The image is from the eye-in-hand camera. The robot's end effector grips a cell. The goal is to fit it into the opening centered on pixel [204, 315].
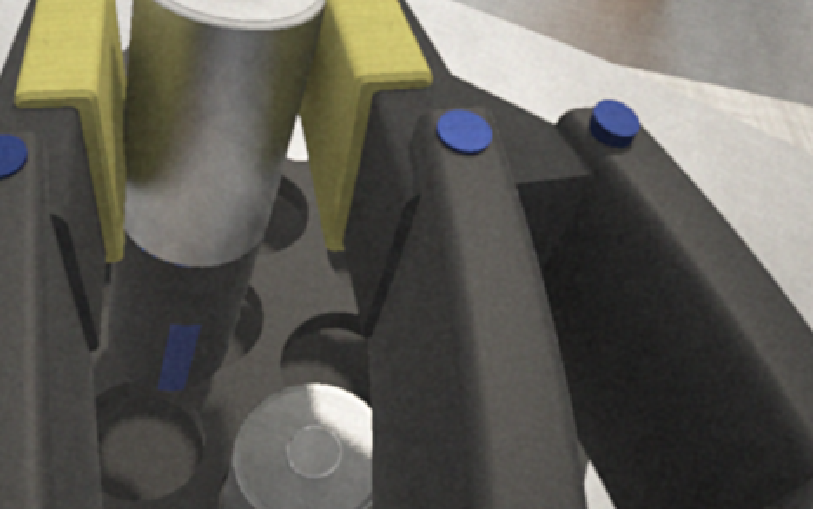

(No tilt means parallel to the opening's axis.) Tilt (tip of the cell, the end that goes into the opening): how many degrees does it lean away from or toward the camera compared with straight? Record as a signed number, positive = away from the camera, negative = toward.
-6.5°
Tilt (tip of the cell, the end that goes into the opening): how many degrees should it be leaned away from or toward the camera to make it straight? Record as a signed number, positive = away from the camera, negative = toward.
6.5°
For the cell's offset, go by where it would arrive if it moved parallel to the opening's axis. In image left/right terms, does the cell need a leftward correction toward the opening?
No
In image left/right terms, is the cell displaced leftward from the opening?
Yes
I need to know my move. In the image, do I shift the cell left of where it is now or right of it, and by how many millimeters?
Right of it, 6.7 mm
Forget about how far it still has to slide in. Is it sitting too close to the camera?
Yes
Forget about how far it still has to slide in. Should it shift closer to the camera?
No
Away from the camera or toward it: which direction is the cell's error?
Toward the camera.
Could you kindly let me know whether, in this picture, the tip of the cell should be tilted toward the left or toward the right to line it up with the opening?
The tip should be tilted toward the right.
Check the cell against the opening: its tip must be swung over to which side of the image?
Right
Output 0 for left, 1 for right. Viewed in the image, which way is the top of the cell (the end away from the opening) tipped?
1
